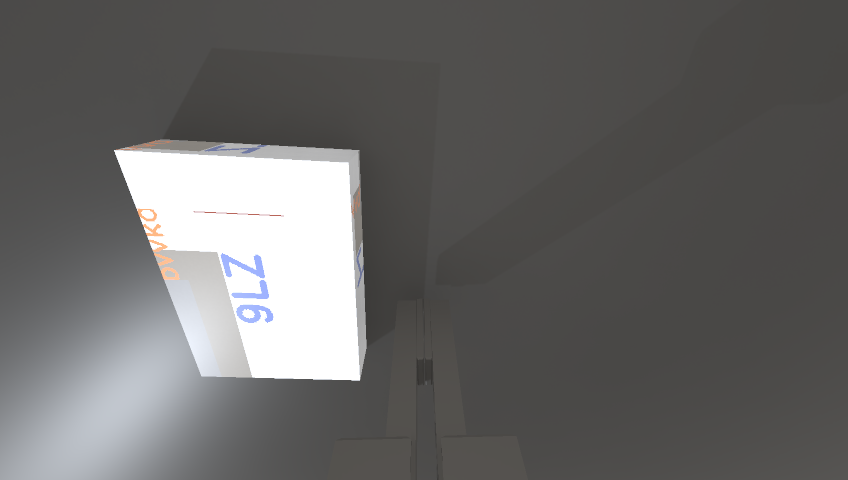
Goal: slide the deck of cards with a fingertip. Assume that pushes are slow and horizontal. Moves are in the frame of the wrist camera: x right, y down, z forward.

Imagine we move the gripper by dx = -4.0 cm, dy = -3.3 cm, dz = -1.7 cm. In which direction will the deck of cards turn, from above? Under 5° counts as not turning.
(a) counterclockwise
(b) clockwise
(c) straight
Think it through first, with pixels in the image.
The push goes from (423, 310) to (299, 221).
In the image, it goes mostly left.
The center of mass is at (272, 274).
The push's line passes above the center of mass.
Pushing left, above the center of mass, turns it counterclockwise.
Answer: a
